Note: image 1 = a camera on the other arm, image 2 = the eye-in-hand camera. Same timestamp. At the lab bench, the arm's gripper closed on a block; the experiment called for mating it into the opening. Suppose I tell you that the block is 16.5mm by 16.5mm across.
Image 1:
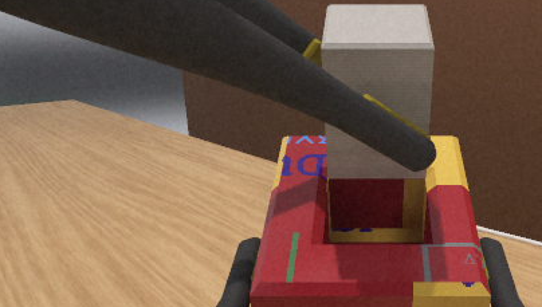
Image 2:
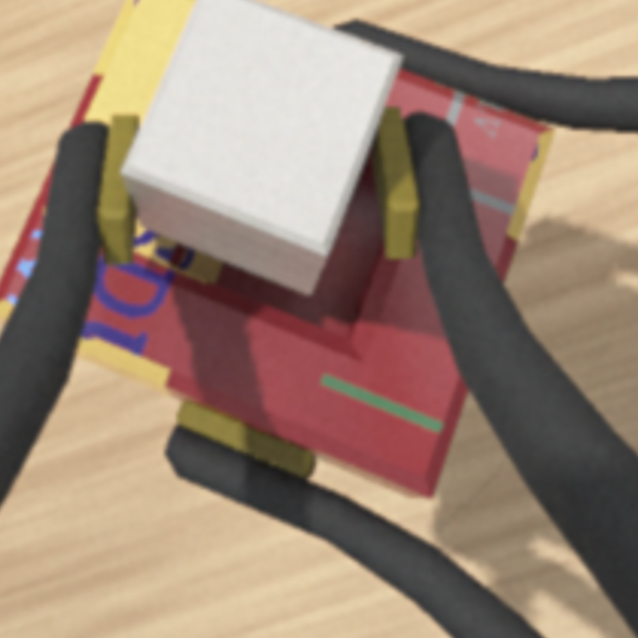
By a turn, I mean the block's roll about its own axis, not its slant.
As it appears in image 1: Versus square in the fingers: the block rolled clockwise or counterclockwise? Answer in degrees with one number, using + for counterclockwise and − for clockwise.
-23
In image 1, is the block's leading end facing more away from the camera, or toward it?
away
